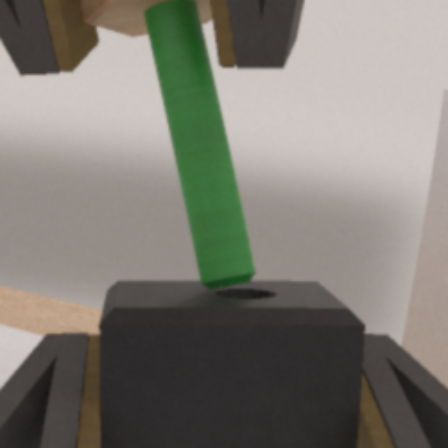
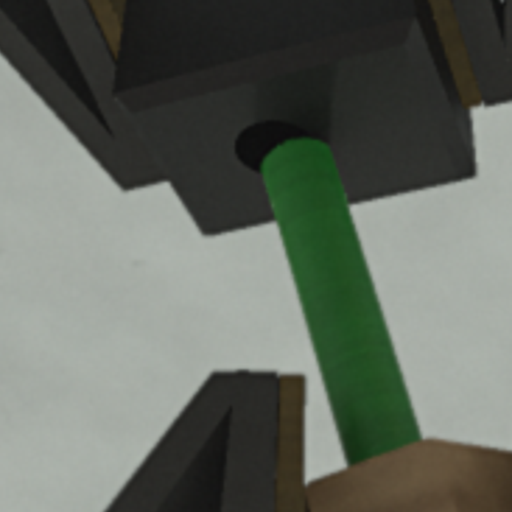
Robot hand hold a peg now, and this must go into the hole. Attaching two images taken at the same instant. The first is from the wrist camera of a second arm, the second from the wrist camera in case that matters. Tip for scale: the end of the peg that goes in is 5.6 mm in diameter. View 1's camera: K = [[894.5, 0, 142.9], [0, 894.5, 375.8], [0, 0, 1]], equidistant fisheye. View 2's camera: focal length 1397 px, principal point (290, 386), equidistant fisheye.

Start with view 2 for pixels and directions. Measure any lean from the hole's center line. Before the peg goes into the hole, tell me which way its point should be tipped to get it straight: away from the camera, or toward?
Away

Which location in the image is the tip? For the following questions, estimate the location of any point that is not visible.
(294, 153)

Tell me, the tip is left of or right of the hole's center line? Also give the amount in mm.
Right, 1.6 mm

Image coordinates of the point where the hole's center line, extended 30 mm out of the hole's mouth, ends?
(264, 483)

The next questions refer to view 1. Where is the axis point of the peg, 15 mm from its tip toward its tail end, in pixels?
(199, 139)

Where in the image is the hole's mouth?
(245, 293)

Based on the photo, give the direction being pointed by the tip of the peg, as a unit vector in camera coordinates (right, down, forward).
[0.20, 0.98, 0.06]

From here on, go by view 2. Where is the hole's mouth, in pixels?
(274, 148)

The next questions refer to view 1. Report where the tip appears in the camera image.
(229, 285)

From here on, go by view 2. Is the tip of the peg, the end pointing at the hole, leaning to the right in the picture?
No

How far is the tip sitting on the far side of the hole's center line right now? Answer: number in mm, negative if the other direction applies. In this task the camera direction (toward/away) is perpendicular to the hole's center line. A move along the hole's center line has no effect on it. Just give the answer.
-0.2

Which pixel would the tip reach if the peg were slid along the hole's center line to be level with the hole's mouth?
(294, 147)

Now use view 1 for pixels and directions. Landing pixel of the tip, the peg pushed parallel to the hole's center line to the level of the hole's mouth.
(229, 292)

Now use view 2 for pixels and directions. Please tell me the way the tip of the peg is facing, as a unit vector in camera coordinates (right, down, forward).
[-0.24, -0.87, 0.44]
